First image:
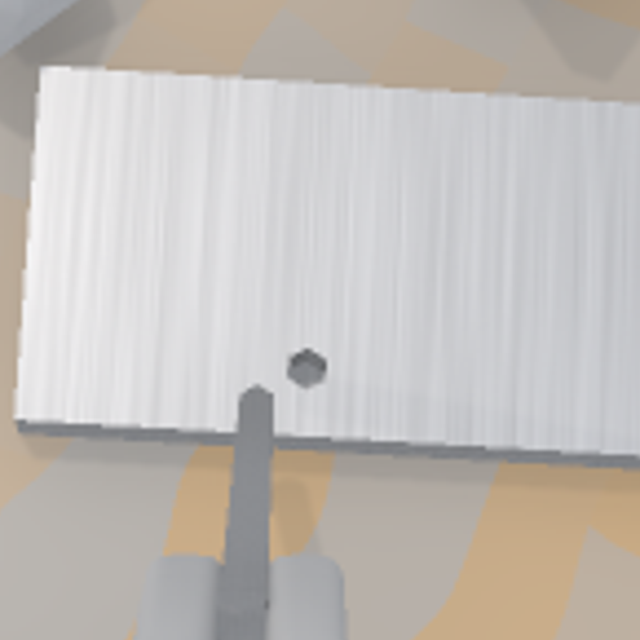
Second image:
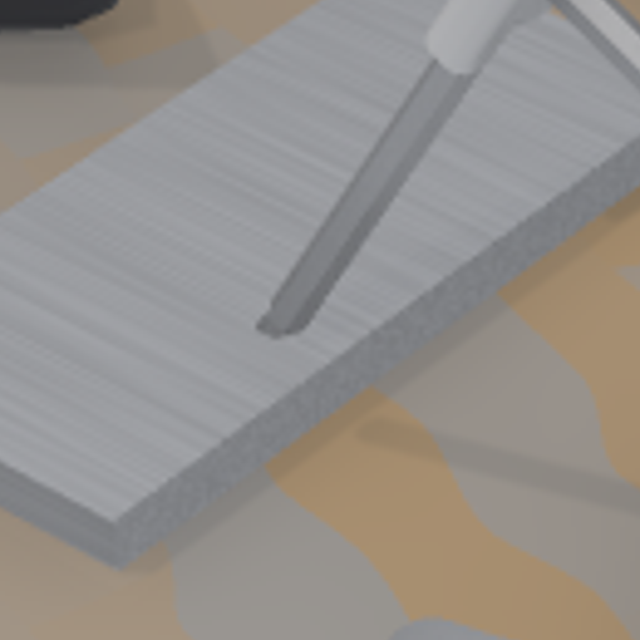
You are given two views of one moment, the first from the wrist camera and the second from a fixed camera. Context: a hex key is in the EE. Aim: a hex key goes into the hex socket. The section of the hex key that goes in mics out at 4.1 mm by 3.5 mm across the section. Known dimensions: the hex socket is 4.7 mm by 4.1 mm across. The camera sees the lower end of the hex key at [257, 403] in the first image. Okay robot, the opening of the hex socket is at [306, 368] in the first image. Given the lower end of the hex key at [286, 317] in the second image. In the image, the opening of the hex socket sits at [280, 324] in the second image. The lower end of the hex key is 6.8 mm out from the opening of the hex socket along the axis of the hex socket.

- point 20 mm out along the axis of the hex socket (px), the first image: [316, 308]
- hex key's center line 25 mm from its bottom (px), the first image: [252, 474]
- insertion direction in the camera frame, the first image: [-0.04, 0.17, 0.99]
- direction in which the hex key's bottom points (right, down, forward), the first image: [0.00, -0.37, 0.93]
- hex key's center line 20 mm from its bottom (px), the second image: [359, 209]
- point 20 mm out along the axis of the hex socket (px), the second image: [265, 149]
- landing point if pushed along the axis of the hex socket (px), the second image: [291, 375]
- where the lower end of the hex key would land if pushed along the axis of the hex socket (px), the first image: [255, 420]
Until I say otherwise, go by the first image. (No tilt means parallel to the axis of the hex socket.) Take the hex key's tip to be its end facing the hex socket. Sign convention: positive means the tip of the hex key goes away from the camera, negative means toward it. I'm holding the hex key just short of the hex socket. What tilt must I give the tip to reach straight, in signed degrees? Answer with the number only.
-31
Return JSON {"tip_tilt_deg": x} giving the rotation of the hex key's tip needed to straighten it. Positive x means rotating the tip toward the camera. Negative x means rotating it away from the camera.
{"tip_tilt_deg": 31}
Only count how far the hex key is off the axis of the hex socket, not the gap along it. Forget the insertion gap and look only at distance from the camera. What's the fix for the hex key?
Move it away from the camera.
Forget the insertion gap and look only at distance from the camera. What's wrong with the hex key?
Too close to the camera.
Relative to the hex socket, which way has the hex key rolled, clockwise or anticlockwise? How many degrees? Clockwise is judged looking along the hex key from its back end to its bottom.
Unclear from this view: somewhere between 10° clockwise and 18° anticlockwise. I'd look again from closer, or from another side.
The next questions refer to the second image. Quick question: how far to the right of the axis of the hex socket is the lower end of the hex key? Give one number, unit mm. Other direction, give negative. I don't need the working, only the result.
0.7
